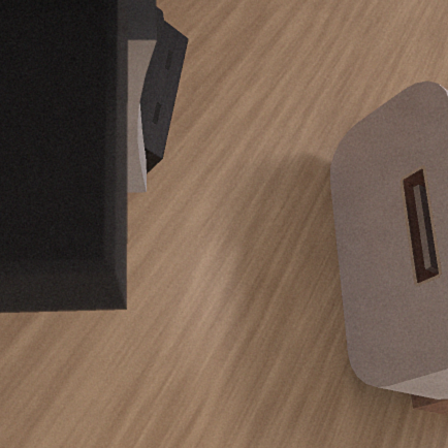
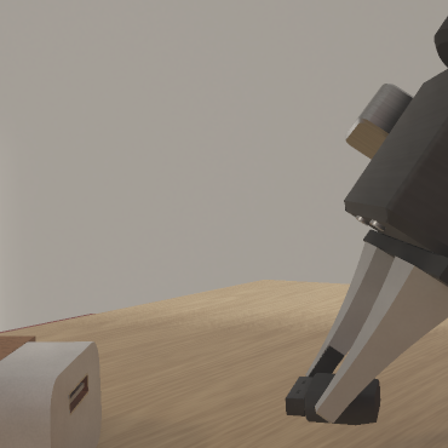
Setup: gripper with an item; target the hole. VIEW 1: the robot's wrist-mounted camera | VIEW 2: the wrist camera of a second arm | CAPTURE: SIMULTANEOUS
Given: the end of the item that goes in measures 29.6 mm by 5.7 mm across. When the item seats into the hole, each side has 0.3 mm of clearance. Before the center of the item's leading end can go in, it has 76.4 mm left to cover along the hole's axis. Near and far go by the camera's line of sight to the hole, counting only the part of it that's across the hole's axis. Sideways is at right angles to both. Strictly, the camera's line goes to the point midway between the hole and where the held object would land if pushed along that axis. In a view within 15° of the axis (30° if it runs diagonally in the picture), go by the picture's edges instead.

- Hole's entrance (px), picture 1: (420, 225)
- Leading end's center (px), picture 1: (168, 104)
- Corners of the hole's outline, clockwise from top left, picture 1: (402, 179), (422, 168), (439, 274), (417, 283)
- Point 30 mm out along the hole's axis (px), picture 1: (340, 187)
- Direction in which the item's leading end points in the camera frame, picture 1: [0.78, 0.34, 0.53]
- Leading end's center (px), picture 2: (292, 394)
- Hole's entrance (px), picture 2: (79, 393)
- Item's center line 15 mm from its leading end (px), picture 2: (337, 397)
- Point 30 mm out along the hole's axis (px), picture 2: (160, 394)
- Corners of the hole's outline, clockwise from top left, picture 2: (87, 374), (88, 391), (69, 413), (69, 395)
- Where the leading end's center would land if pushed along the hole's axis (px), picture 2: (79, 392)
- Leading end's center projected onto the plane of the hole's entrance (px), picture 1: (421, 225)
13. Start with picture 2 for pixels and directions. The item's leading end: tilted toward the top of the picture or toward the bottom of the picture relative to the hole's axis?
Up
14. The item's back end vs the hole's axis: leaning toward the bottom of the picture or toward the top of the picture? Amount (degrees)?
Down, 3°
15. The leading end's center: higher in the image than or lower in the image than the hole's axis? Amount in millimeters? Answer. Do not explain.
0 mm
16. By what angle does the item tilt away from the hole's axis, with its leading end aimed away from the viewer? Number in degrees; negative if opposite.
+12
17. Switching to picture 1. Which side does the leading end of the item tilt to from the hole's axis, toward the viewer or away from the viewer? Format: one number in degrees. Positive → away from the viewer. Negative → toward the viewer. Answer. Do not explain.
-9
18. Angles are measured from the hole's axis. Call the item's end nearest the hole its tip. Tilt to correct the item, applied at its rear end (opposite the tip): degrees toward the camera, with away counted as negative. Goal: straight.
9°
